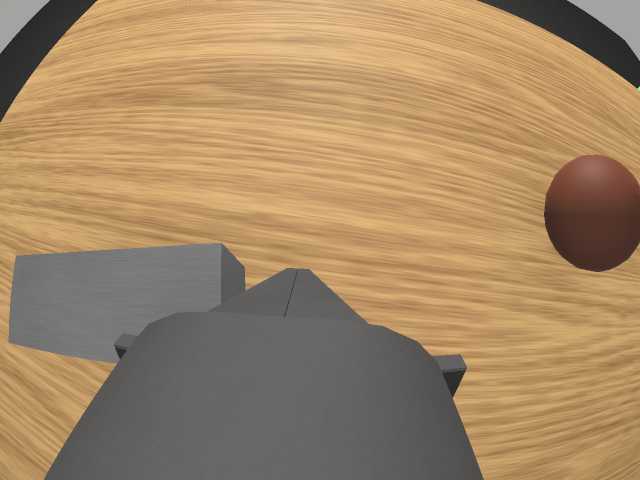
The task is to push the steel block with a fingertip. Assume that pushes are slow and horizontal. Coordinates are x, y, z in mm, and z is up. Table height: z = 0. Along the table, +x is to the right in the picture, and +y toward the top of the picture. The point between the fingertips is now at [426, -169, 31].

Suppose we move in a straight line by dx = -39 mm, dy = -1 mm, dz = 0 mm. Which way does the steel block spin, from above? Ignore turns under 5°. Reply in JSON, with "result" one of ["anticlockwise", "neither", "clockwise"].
{"result": "neither"}

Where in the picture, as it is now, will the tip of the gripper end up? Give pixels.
[203, 281]
